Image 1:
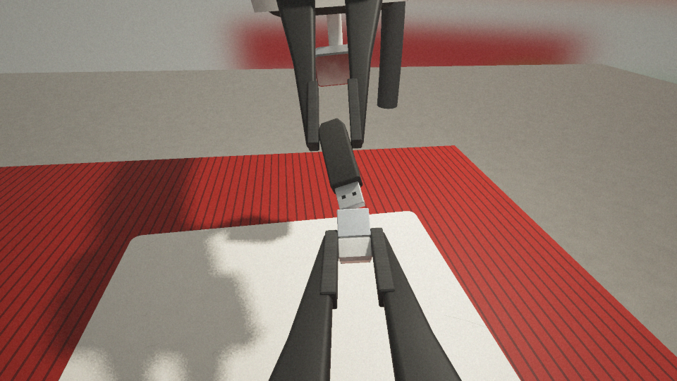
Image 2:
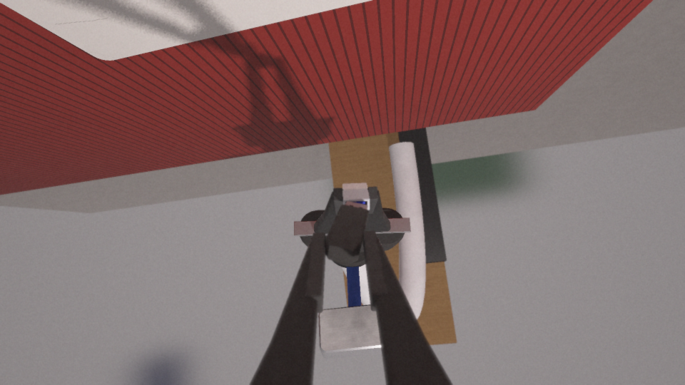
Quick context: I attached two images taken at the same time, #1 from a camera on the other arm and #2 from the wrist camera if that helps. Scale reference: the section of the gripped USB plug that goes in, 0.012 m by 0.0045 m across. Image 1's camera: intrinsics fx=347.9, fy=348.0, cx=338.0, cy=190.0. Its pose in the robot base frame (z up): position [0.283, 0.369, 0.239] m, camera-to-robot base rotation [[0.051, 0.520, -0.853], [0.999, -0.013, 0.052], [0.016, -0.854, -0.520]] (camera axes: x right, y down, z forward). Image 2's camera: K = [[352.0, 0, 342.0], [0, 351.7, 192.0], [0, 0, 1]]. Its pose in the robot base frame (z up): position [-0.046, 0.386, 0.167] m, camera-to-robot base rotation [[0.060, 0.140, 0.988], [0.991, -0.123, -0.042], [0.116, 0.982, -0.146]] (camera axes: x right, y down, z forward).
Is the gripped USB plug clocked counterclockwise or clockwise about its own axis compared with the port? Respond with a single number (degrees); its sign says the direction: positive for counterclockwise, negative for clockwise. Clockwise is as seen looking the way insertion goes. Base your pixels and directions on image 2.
-10.2

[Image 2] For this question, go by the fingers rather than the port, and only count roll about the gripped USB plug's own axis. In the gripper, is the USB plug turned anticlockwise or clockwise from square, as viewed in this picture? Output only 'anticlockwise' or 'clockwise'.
clockwise

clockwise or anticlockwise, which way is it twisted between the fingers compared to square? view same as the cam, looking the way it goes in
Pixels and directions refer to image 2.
clockwise

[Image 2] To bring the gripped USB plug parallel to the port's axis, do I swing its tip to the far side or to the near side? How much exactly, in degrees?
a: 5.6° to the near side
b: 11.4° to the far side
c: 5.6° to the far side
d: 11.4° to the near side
a

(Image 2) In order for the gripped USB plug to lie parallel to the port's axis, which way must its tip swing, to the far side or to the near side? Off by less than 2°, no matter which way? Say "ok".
Near side

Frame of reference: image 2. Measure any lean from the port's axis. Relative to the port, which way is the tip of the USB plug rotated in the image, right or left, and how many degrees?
Right, 9.9 degrees

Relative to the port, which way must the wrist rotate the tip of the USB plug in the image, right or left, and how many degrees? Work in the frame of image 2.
Left, 9.9 degrees
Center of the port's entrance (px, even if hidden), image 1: (352, 211)
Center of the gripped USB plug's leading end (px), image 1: (352, 207)
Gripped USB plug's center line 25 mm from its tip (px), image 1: (341, 165)
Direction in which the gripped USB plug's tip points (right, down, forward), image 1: [0.21, 0.84, -0.50]
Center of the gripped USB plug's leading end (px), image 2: (356, 206)
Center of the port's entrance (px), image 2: (356, 205)
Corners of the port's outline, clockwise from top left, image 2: (345, 201), (367, 200), (367, 208), (345, 209)
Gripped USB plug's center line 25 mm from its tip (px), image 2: (350, 226)
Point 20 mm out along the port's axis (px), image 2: (358, 222)
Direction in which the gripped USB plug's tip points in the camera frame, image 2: [0.17, -0.34, 0.92]
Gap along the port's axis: 1.9 mm
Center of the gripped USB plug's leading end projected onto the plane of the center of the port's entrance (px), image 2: (356, 205)
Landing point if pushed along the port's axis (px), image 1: (352, 211)

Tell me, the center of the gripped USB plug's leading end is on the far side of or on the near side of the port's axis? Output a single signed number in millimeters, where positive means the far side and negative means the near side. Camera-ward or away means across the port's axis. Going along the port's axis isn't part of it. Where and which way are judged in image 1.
0.0

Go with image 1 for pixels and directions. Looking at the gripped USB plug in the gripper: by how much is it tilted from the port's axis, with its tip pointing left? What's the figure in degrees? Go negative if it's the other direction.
-10.3

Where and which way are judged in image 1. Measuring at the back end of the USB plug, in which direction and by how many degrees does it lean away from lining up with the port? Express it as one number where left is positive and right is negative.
+10.3°
